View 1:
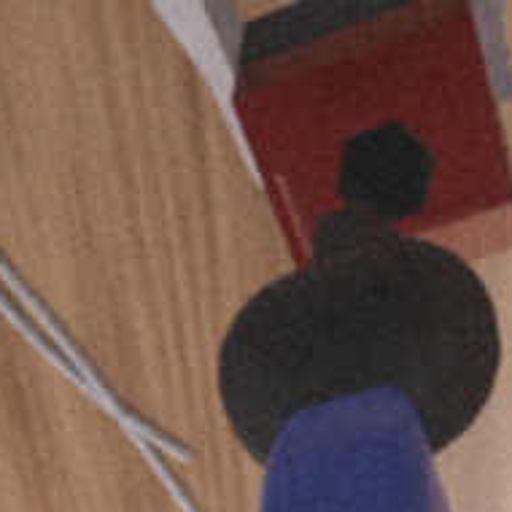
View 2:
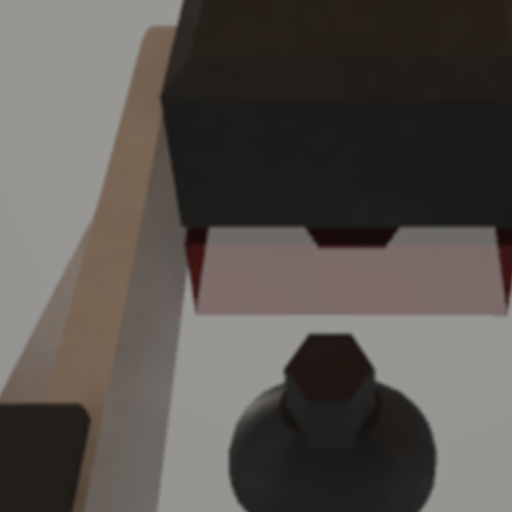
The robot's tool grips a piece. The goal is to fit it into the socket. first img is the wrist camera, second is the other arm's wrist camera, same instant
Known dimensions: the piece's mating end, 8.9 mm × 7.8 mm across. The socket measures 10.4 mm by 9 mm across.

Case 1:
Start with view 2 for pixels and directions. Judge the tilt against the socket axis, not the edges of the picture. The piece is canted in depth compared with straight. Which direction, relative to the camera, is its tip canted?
Toward the camera
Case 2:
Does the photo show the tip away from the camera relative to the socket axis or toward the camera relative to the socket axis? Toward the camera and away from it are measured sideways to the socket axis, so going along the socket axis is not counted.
Toward
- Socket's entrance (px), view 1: (385, 175)
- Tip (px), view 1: (355, 247)
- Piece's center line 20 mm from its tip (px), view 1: (358, 371)
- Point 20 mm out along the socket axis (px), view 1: (387, 270)
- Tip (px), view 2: (329, 366)
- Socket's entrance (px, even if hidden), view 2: (352, 206)
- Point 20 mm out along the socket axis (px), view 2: (351, 344)
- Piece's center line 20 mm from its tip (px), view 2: (333, 465)
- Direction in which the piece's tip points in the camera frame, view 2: [0.00, -0.75, -0.67]
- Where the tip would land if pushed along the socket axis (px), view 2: (326, 231)
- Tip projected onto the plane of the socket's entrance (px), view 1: (356, 155)
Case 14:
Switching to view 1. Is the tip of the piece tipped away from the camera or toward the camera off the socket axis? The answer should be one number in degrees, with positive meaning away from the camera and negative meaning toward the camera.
-1
